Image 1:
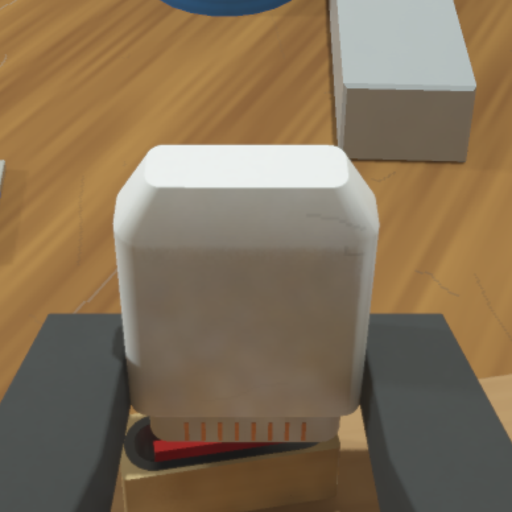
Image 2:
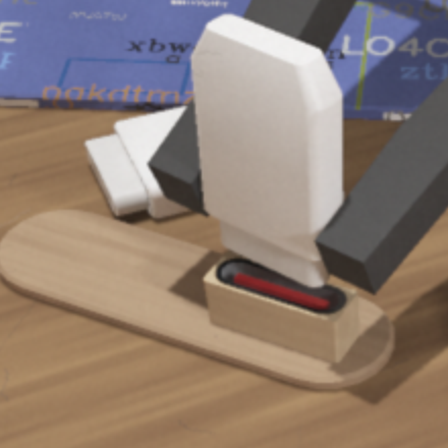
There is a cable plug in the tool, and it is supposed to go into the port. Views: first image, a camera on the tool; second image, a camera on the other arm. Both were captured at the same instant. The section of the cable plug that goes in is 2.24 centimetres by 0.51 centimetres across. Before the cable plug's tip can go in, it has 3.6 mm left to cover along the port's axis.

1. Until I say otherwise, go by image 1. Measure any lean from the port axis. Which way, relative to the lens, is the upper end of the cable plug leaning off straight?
Toward the lens

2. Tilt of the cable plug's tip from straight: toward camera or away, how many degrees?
Away, 4°

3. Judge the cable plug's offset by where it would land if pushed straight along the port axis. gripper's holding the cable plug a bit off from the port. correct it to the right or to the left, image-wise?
to the left

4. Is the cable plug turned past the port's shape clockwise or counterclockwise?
clockwise

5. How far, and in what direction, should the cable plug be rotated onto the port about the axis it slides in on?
10 degrees counterclockwise

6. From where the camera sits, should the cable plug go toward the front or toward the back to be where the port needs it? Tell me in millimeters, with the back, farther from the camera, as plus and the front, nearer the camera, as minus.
+1.6 mm

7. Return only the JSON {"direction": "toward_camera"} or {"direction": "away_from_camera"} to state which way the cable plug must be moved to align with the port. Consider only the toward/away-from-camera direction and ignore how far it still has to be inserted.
{"direction": "away_from_camera"}
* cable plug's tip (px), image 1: (245, 423)
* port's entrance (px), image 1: (227, 431)
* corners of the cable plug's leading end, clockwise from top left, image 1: (153, 404), (336, 404), (339, 443), (150, 442)
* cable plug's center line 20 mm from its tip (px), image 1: (245, 311)
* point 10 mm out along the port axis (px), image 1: (226, 375)
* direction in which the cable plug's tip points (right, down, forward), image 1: [0.00, 0.83, 0.56]
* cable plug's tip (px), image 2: (274, 260)
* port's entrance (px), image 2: (280, 285)
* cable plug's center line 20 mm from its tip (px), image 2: (269, 159)
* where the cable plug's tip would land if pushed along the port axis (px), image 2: (276, 276)
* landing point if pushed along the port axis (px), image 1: (245, 443)
